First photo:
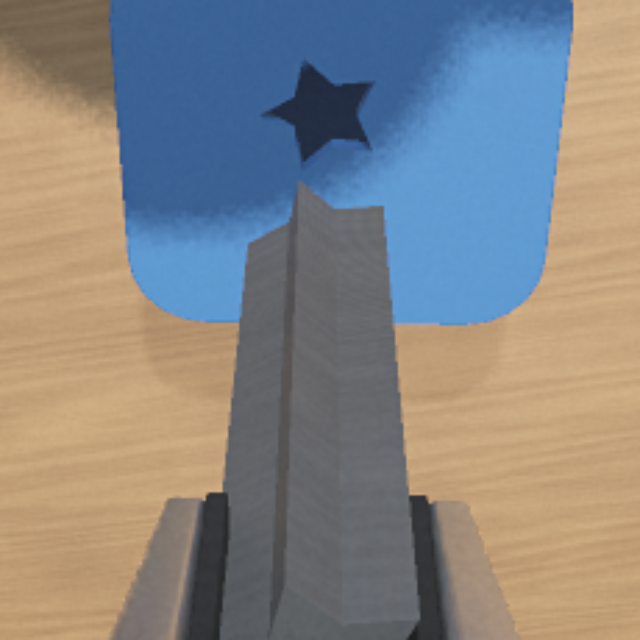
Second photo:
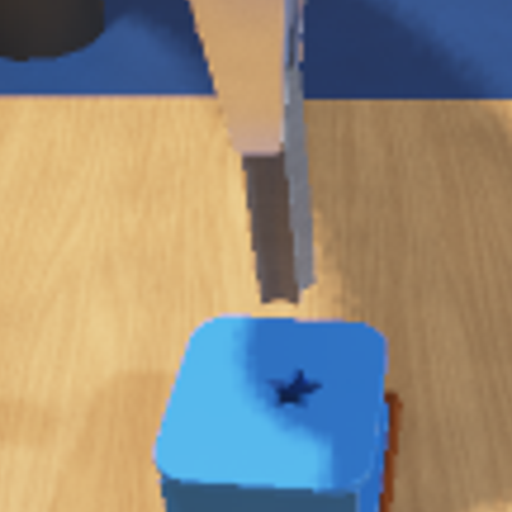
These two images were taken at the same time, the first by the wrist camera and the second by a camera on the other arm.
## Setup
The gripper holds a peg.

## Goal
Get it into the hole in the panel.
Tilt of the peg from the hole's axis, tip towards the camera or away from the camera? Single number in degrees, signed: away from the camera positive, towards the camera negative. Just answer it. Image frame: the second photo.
0

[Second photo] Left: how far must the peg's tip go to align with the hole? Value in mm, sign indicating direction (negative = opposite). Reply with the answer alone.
-0.2

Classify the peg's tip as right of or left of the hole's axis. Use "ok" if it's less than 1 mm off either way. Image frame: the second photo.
ok

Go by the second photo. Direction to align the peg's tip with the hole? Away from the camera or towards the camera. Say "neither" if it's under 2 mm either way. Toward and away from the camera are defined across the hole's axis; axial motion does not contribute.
neither
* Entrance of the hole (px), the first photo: (322, 116)
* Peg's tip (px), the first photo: (321, 244)
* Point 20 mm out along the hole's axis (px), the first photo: (322, 172)
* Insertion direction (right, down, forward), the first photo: [0.01, -0.53, 0.85]
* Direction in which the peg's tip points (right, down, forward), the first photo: [0.01, -0.54, 0.84]
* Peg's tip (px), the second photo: (284, 287)
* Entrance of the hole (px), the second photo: (293, 389)
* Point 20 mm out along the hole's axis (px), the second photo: (289, 341)
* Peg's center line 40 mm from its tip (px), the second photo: (273, 171)
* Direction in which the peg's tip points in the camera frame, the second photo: [0.02, 0.81, 0.58]
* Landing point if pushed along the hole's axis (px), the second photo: (293, 389)
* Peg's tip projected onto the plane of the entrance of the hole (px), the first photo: (322, 117)
